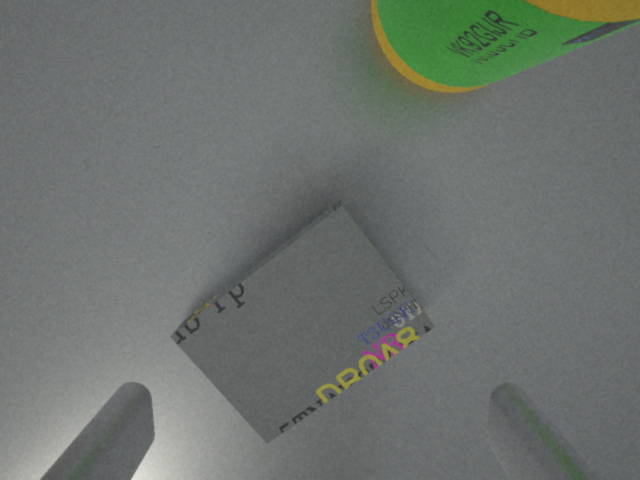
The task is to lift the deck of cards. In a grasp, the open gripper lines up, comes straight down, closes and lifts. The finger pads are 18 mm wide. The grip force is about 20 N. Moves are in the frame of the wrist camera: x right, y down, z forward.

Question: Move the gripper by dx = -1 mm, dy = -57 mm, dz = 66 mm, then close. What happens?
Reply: It slips out as the fingers close.
